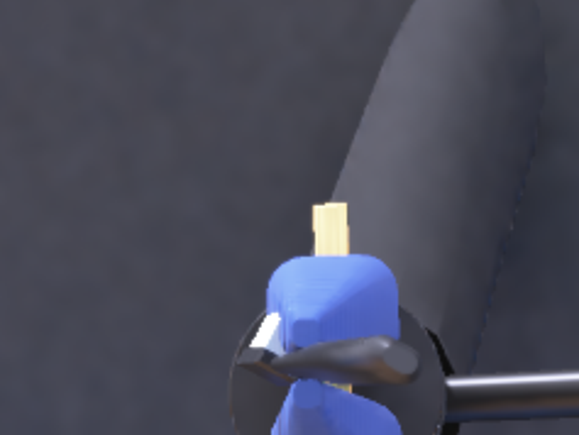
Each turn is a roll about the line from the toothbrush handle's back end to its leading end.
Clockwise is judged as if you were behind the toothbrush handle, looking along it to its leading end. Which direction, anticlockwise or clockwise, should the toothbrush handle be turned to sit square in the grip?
Clockwise
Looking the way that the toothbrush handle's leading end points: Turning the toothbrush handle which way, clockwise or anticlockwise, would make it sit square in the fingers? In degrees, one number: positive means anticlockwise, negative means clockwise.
-29
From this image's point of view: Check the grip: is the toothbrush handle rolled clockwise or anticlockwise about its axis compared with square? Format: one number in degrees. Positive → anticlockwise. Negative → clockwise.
-29
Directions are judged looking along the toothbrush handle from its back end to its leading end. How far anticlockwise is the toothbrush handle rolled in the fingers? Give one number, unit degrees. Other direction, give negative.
29
